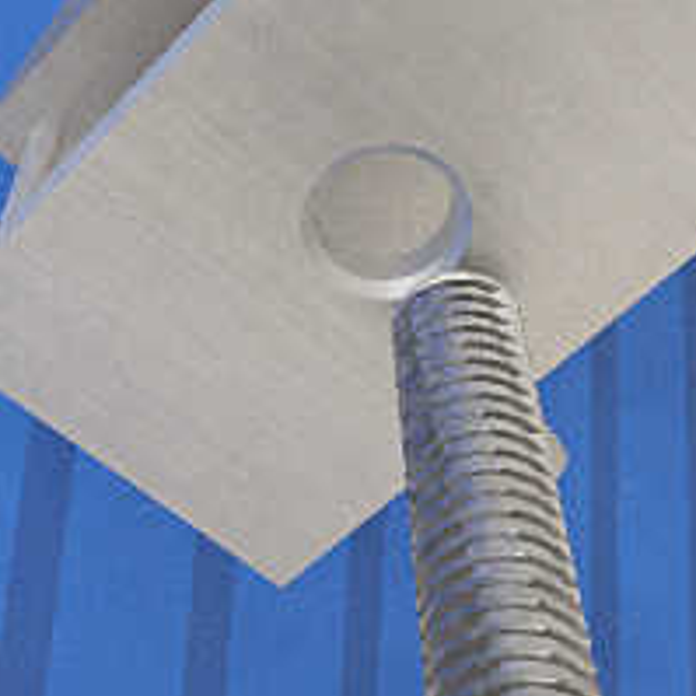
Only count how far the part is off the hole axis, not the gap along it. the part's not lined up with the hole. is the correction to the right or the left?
to the left
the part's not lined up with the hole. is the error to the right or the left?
to the right
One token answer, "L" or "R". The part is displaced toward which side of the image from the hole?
R
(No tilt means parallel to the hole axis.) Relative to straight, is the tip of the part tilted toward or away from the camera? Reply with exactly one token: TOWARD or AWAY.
TOWARD
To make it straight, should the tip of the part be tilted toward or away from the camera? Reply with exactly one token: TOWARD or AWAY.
AWAY
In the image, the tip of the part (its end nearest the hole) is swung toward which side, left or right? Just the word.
right
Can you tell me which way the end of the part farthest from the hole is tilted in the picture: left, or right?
Left
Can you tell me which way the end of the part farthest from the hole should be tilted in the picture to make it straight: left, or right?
Right
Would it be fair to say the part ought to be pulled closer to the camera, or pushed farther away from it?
pulled
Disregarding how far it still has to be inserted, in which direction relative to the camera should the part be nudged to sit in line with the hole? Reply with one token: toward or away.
toward
